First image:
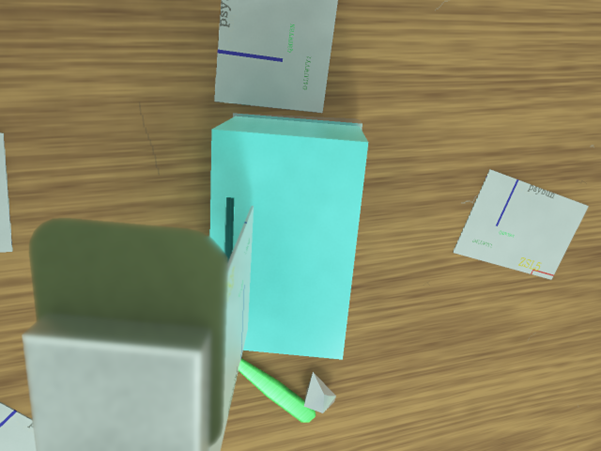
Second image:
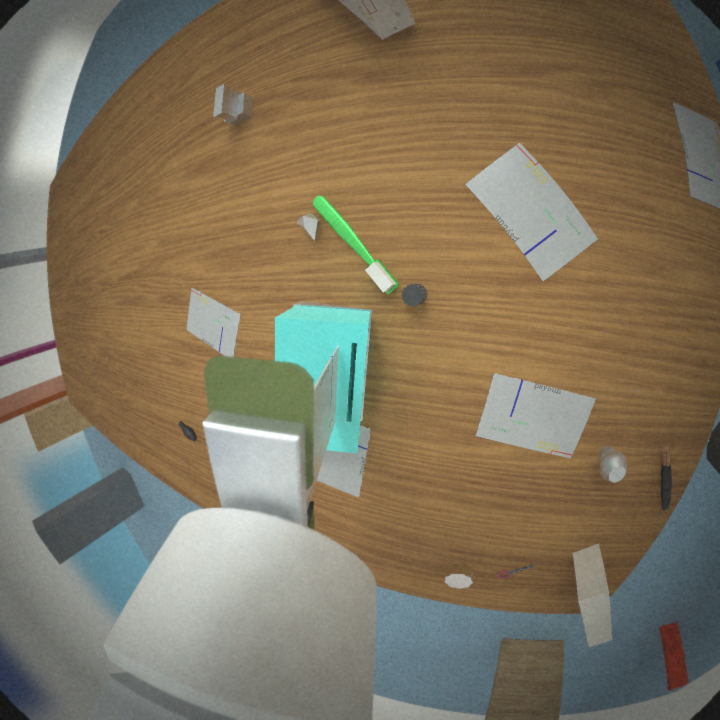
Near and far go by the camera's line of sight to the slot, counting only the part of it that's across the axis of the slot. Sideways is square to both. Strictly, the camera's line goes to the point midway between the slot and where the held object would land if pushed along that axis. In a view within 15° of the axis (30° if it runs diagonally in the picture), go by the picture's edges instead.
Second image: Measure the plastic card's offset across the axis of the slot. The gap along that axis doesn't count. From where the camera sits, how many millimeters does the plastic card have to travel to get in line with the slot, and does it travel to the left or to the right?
9 mm, to the right

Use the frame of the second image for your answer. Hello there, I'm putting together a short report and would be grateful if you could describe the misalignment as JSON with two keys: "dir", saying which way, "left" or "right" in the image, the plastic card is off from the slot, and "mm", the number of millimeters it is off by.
{"dir": "left", "mm": 9}

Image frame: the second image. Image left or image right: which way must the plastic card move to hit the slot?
Image right

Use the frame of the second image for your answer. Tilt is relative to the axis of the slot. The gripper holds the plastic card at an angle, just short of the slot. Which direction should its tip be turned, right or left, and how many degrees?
Left, 2 degrees
